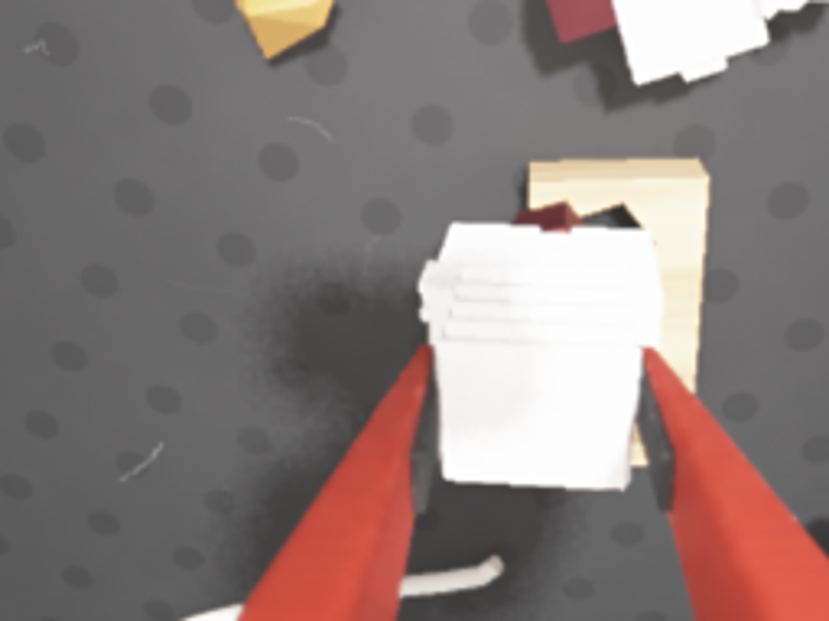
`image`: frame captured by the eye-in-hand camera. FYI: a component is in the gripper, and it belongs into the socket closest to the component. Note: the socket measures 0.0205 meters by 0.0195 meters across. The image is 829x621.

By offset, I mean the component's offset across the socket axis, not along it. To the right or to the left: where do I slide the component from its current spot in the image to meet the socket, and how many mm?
To the right, 12.6 mm
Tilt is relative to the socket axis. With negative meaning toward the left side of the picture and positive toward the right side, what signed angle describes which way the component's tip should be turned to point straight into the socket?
-3°
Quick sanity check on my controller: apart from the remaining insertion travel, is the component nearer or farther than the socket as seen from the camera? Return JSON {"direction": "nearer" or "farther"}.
{"direction": "nearer"}
